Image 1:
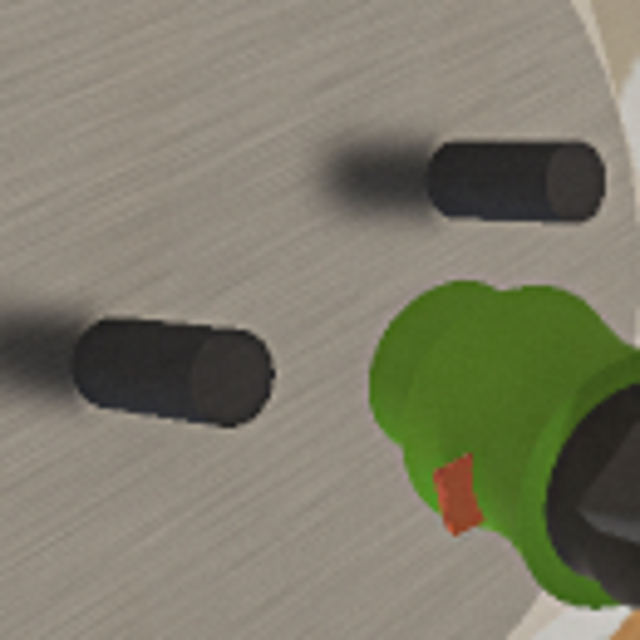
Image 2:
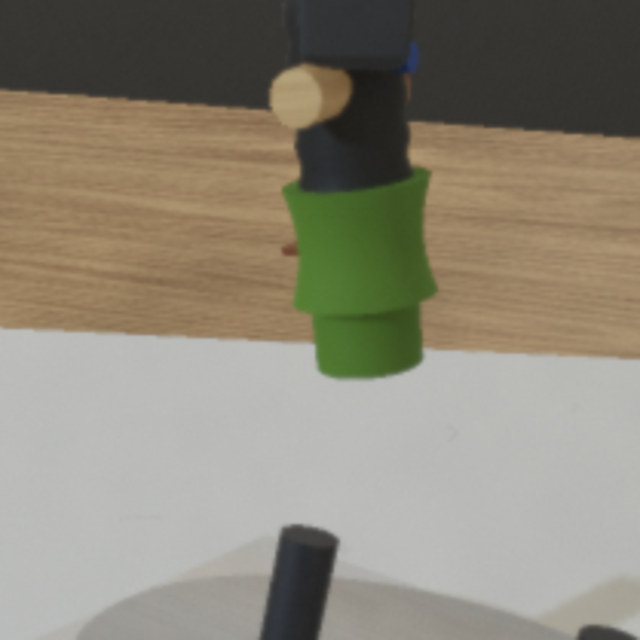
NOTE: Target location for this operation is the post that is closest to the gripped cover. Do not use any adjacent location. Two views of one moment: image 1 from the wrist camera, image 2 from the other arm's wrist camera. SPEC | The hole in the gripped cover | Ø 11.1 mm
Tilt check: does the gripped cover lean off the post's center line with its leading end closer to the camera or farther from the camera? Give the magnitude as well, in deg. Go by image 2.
farther, 5 degrees

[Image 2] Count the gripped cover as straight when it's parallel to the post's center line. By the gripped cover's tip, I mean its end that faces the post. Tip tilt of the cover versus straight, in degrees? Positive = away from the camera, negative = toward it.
+5°

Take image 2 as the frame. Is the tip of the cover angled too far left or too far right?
Too far right

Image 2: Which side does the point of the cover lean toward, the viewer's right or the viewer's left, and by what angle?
The viewer's right, 16°
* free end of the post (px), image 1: (233, 378)
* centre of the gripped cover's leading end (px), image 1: (448, 366)
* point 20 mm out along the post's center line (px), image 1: (356, 394)
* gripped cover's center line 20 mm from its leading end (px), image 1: (569, 441)
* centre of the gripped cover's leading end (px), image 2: (370, 364)
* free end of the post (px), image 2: (309, 535)
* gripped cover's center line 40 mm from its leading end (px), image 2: (349, 109)
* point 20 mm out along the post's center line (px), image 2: (332, 423)
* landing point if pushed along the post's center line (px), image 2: (333, 539)
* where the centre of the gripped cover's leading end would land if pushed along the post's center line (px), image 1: (253, 344)
